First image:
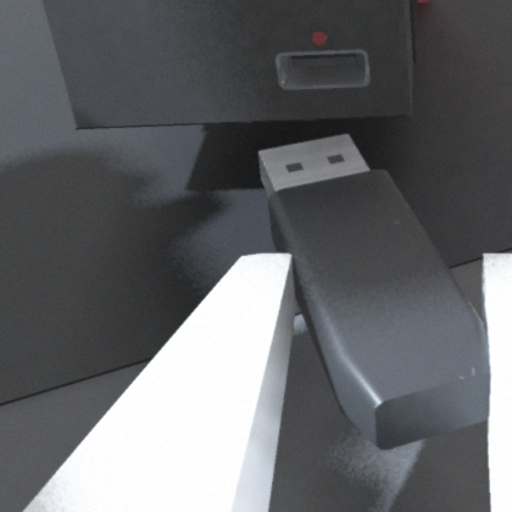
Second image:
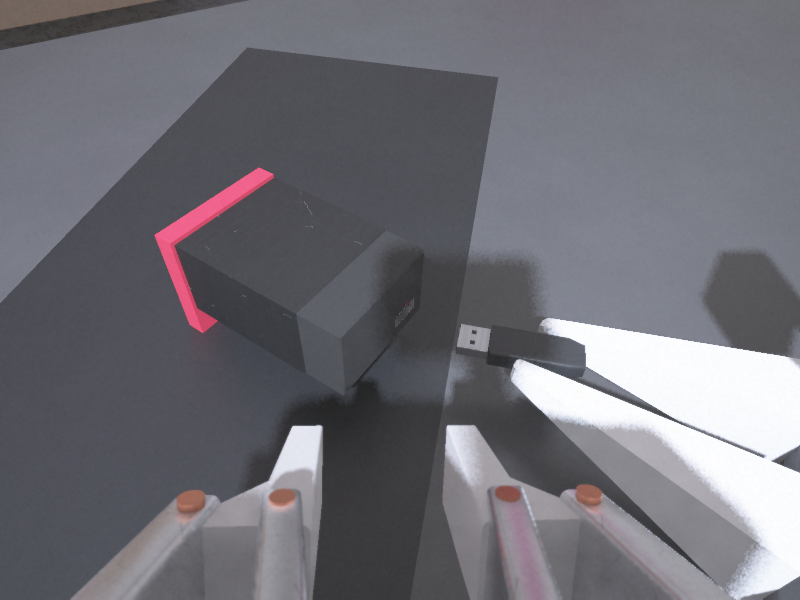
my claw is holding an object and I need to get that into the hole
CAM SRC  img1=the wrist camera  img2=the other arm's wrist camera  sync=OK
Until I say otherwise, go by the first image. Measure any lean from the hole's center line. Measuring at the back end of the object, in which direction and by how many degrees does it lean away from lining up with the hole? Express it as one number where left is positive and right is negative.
-19.8°
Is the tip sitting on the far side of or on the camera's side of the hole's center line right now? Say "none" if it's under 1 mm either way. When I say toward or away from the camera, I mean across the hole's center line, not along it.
none
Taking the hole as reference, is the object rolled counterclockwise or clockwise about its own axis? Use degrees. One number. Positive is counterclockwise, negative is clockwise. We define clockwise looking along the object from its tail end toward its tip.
-2.6
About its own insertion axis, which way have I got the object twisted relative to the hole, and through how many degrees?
Clockwise, through 2.6 degrees.
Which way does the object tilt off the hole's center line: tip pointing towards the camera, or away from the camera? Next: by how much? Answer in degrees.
away, 6.9°
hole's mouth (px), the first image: [323, 69]
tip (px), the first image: [304, 156]
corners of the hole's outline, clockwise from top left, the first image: [278, 55], [363, 52], [366, 83], [283, 86]
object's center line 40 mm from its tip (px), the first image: [408, 358]
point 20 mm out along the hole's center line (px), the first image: [309, 142]
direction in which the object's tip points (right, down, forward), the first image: [-0.36, -0.46, 0.81]
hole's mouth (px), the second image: [405, 312]
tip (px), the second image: [457, 338]
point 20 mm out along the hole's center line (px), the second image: [447, 334]
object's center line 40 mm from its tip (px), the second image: [563, 357]
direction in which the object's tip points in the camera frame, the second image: [-0.98, -0.17, 0.14]
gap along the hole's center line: 24 mm
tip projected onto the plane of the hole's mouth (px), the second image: [405, 311]
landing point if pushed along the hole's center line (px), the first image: [322, 65]
